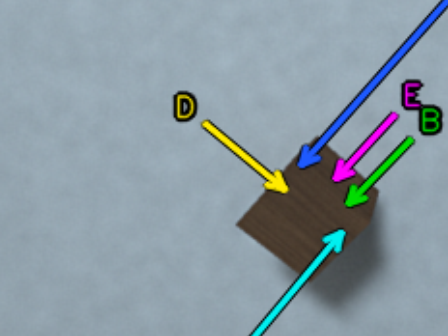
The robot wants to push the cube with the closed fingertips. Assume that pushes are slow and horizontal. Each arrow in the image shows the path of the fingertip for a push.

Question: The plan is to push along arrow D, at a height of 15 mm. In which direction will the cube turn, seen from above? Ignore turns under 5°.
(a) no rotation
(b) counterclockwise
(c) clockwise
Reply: a
